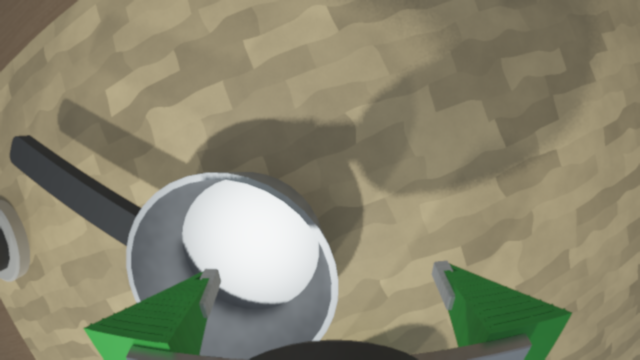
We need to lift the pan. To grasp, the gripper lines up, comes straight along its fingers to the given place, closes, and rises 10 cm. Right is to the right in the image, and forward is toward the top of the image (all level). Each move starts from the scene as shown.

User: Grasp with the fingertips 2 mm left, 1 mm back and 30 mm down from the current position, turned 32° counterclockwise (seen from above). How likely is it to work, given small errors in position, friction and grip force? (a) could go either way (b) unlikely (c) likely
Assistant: b

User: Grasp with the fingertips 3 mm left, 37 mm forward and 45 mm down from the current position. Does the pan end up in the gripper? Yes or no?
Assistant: No
